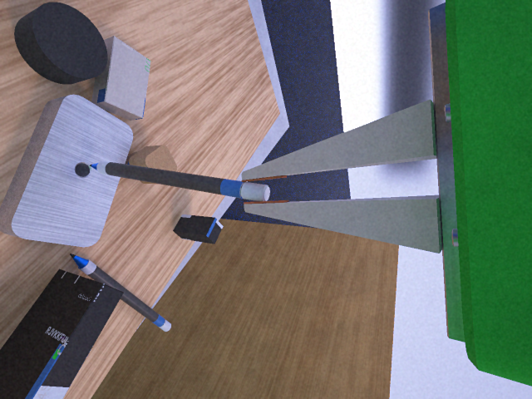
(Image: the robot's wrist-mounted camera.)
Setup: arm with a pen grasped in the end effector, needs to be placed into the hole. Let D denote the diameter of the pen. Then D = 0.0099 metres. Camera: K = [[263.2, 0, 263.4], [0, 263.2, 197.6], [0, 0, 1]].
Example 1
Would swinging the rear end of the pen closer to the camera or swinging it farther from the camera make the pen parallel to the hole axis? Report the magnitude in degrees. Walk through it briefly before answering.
If it were straight, the pen would be seen about 28° from end-on
It's seen about 34° from end-on
Its rear end leans 34 - 28 = 6° farther from the camera, so its leading end points closer to the camera
=> 6° closer
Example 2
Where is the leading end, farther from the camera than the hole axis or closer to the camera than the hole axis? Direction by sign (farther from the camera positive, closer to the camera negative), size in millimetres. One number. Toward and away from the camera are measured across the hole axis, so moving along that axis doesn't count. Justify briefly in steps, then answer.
Leading end at (90, 165), hole at (83, 169)
Gap along the axis ≈ 3.0 mm
Pushed straight in, it lands at (88, 165)
Its miss has a component of 5.2 px farther from the camera
Scale that way ≈ 1.39 px/mm
Offset = 5.2 / 1.39 = 3.7 mm
=> 3.7
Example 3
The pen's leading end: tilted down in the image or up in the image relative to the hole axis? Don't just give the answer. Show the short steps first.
Leading end at (90, 165)
50 mm back along its center line: (137, 173)
If it were straight, that would be at (132, 164)
The difference has a component of 9.1 px down in the image
At about 1.47 px/mm, that's 9.1 / 1.47 = 6.2 mm
Its rear end leans asin(6.2 / 50) = 7° that way, so its leading end points up in the image
=> Up
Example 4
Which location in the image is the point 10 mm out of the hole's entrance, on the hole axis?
(90, 169)
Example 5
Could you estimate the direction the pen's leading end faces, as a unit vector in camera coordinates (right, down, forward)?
[-0.91, -0.15, 0.38]
